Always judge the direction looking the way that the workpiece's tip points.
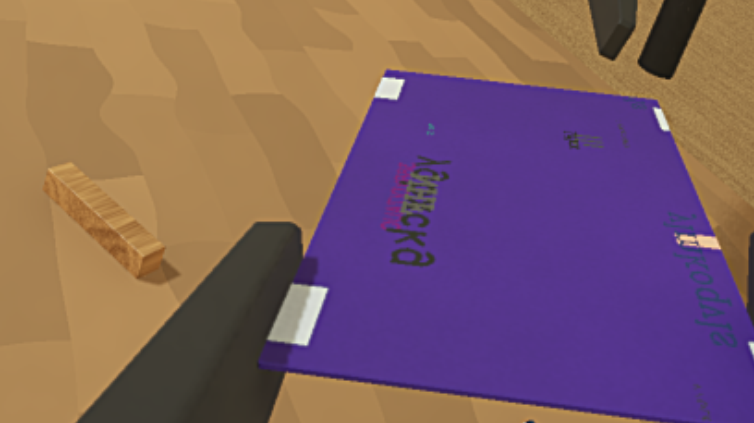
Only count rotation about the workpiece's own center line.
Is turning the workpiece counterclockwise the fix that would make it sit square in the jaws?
Yes
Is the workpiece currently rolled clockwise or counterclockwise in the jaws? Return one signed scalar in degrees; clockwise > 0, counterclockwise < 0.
6.7
